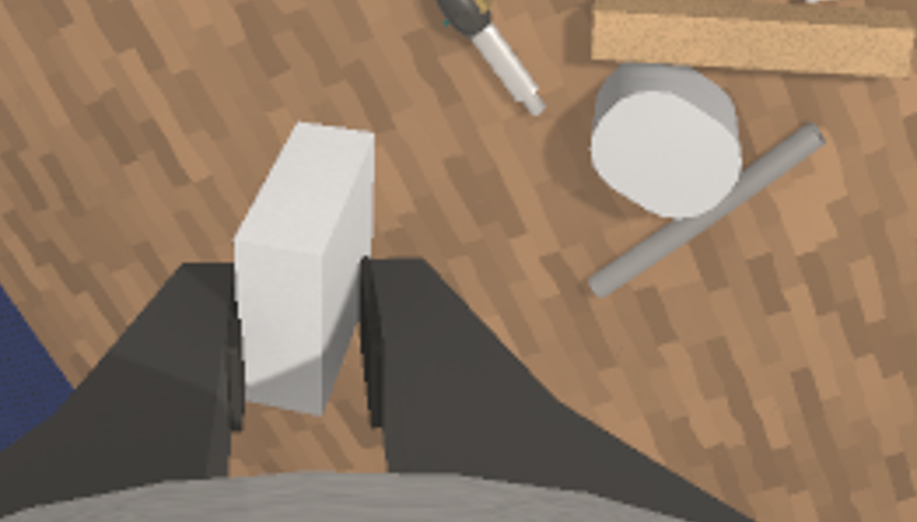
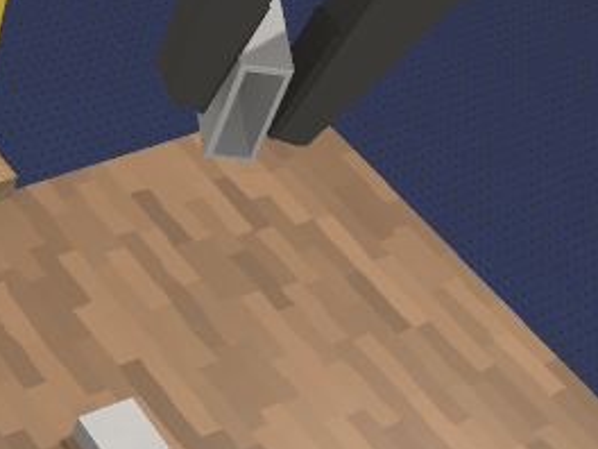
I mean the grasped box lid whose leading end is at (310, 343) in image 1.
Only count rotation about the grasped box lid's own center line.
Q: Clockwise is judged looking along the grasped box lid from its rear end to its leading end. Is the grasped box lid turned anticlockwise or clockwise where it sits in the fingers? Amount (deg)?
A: 17° clockwise
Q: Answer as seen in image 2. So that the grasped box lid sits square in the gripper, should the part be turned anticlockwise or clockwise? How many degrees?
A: 17° clockwise
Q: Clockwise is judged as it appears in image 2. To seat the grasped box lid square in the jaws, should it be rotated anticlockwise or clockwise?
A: Clockwise
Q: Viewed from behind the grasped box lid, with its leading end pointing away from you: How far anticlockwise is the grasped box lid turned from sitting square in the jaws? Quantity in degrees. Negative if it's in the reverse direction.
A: -17
